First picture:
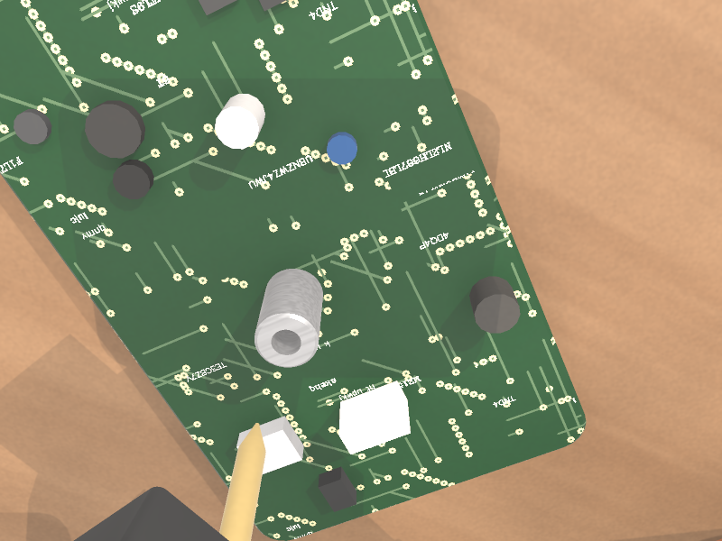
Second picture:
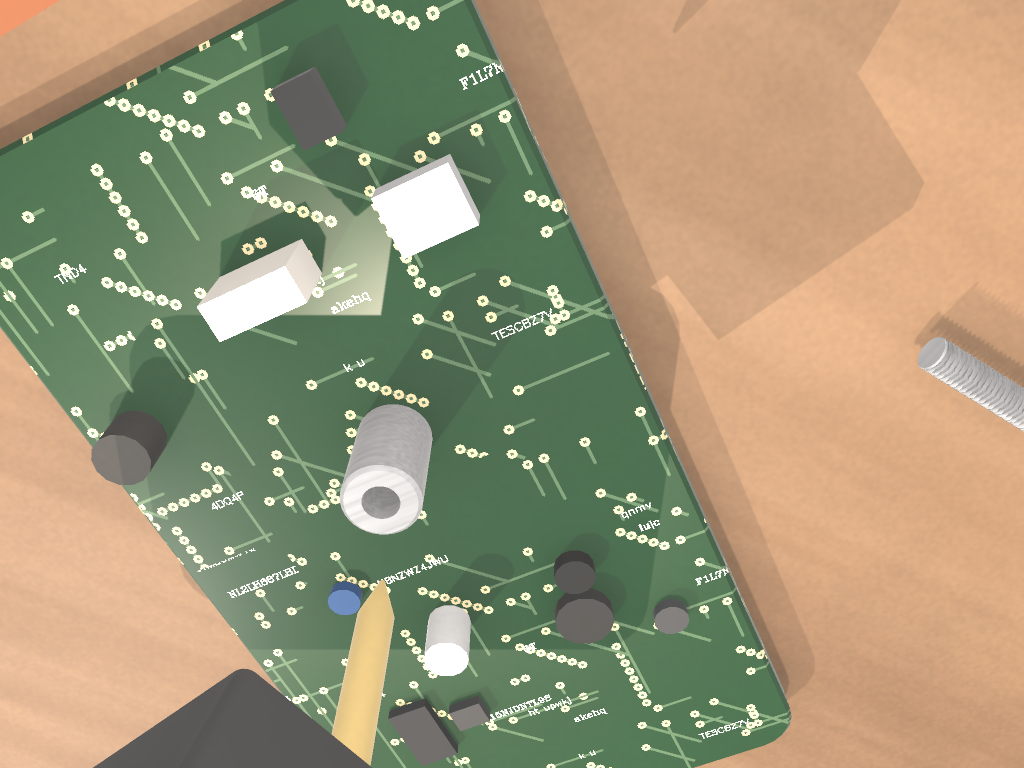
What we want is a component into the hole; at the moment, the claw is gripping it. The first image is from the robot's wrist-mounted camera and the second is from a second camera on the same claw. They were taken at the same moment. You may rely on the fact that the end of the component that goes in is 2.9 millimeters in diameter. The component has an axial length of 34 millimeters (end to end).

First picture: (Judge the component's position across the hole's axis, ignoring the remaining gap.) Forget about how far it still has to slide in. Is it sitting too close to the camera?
No
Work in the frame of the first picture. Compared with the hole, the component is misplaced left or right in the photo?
Left
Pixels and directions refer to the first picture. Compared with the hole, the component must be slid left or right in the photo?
Right
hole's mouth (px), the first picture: (286,342)
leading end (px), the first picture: (257,424)
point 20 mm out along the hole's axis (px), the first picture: (267,450)
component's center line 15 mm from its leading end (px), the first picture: (236,531)
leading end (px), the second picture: (382,581)
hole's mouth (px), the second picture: (380,502)
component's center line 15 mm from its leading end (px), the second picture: (356,722)
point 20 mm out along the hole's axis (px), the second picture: (349,648)
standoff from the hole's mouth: 13.9 mm
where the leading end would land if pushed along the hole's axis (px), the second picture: (400,488)
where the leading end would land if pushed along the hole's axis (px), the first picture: (271,353)
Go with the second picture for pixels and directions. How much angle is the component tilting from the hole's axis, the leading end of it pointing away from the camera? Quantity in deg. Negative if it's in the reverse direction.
0.0
